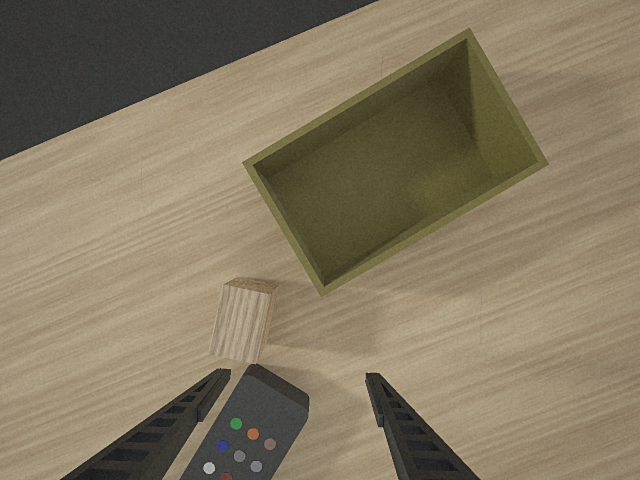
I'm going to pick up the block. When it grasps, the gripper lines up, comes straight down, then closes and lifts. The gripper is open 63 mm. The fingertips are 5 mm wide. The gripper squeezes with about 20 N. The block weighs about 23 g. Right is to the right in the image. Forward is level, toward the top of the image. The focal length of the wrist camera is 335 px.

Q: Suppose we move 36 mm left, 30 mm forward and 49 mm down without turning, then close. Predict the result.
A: It's held firmly, and lifts cleanly.

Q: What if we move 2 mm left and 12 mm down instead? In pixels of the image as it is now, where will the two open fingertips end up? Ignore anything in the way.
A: [233, 363] and [357, 366]

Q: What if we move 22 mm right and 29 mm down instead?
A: [285, 352] and [399, 355]
